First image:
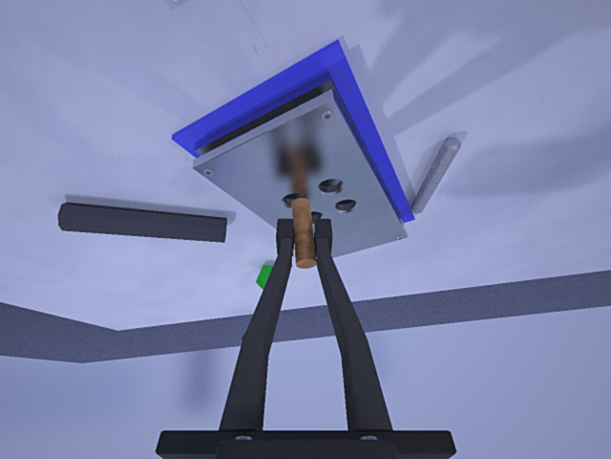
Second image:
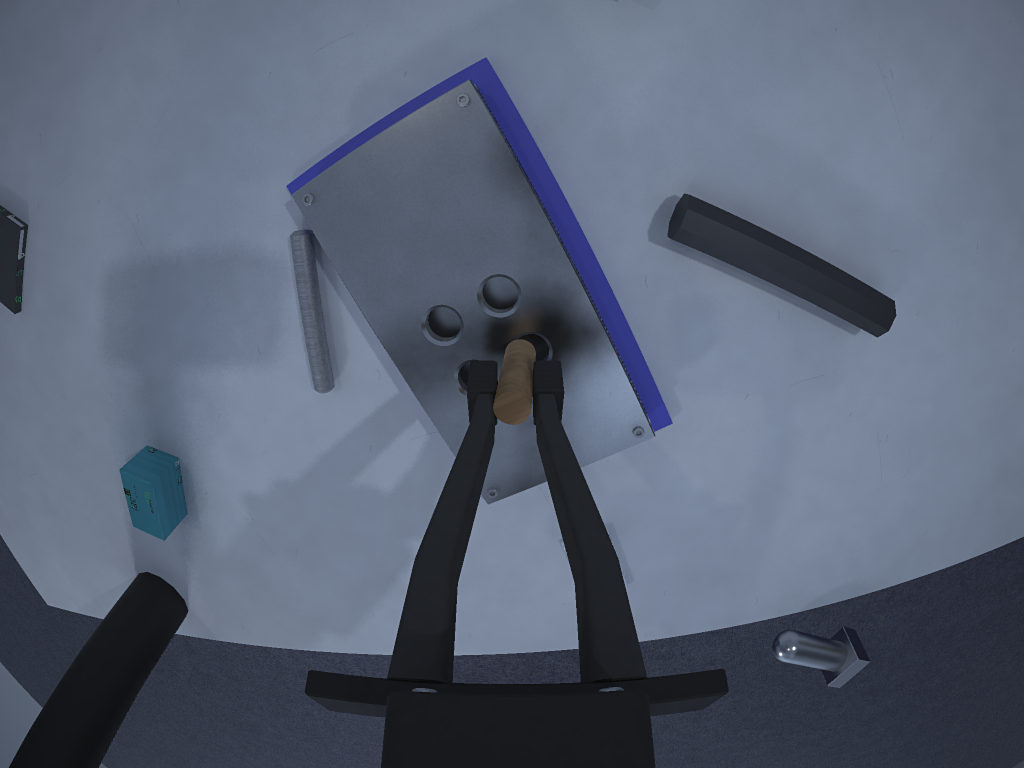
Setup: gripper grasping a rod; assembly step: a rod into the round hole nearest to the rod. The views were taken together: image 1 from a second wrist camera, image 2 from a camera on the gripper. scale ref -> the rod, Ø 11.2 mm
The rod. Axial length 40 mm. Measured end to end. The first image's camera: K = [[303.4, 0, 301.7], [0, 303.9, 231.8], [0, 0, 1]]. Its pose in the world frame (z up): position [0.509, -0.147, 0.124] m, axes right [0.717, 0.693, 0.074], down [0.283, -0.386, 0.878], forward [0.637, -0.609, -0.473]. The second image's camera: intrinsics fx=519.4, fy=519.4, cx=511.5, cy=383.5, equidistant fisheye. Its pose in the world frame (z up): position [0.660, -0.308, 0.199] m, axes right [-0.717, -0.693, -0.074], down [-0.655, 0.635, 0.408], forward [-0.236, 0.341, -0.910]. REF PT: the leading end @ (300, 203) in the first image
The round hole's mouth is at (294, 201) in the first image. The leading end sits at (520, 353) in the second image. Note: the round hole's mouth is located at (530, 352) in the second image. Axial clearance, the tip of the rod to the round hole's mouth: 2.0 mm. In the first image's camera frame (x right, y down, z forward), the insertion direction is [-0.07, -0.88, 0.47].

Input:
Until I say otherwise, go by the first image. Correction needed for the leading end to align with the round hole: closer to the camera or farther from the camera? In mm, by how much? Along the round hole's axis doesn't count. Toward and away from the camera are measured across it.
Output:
0 mm
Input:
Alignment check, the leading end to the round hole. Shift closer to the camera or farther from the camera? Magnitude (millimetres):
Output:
0 mm
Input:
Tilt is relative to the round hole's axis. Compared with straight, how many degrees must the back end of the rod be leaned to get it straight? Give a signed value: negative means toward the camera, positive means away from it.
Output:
+2.9°
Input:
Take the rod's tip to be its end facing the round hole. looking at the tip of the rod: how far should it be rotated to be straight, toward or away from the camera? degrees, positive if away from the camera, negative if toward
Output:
-2.9°
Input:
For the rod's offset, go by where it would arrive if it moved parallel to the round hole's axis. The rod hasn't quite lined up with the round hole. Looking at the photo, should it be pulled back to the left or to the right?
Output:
It should be pulled back to the left.
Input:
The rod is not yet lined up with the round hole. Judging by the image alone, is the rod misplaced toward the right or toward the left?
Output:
Toward the right
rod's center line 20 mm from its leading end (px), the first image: (303, 231)
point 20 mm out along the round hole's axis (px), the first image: (296, 230)
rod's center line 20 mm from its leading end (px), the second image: (516, 378)
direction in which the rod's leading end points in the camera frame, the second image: [0.08, -0.45, 0.89]
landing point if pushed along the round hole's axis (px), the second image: (520, 351)
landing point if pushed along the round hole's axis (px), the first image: (300, 200)
